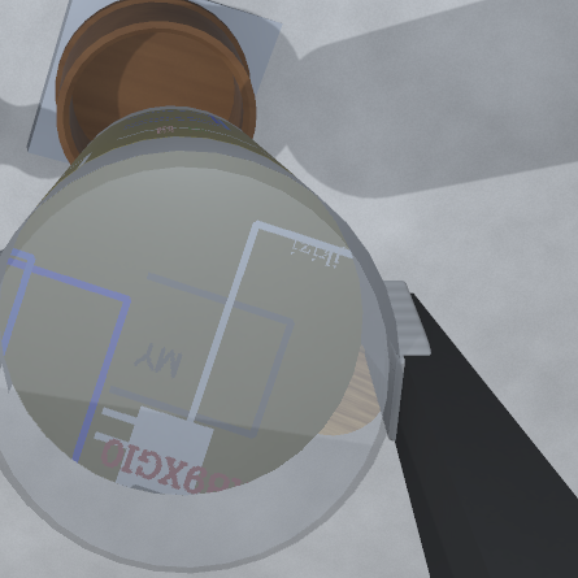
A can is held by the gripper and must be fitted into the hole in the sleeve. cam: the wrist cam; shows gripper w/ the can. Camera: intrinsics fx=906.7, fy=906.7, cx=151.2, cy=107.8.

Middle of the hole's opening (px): [156, 118]
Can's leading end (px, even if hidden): [171, 214]
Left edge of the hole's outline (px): [70, 130]
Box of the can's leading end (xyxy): [70, 113, 273, 313]
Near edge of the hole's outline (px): [145, 34]
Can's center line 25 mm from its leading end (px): [173, 231]
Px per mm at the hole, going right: 2.9
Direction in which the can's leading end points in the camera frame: [0.01, -0.05, 1.00]
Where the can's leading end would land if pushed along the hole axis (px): [158, 120]
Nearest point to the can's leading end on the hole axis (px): [169, 211]
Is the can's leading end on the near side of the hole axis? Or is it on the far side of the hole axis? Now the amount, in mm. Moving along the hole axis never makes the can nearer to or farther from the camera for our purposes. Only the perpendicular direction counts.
0.9 mm to the far side
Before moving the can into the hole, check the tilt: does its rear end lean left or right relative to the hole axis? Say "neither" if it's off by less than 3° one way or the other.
neither
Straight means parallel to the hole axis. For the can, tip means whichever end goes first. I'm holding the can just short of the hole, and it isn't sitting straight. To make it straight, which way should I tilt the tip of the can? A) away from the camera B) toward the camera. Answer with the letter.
B
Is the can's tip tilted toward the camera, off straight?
No.
